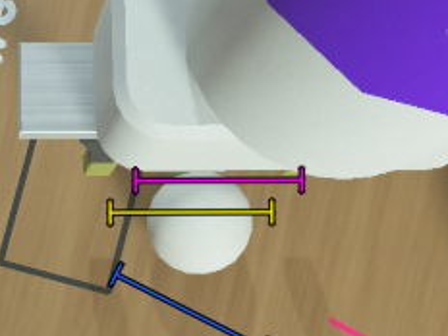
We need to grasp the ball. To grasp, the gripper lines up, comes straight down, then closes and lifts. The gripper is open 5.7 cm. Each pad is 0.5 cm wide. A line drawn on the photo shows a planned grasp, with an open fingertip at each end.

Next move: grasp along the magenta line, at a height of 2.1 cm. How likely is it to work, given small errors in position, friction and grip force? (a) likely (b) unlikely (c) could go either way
b
